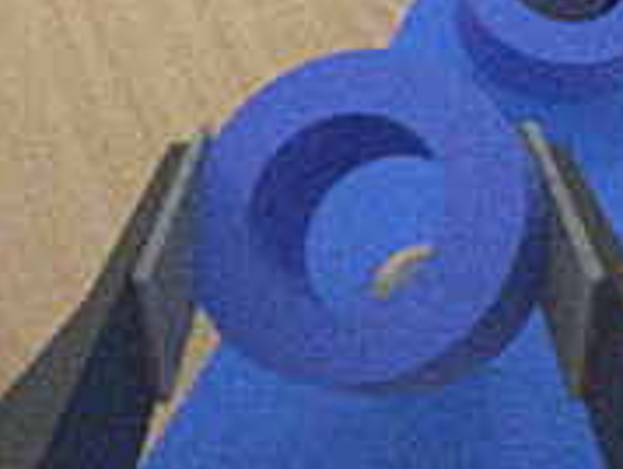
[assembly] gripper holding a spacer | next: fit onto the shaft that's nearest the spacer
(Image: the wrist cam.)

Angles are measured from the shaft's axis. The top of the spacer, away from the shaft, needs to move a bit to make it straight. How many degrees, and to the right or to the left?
22° to the right
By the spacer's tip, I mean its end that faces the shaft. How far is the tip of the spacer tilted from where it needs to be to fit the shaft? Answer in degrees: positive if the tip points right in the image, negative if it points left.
+22°
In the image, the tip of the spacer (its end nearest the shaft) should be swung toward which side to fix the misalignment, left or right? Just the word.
left
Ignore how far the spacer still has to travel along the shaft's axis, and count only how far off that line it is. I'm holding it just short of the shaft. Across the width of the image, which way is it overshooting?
To the left.
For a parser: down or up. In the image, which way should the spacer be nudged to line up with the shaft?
down
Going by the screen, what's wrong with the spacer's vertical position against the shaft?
It's high
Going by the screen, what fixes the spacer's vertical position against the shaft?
Bring it lower
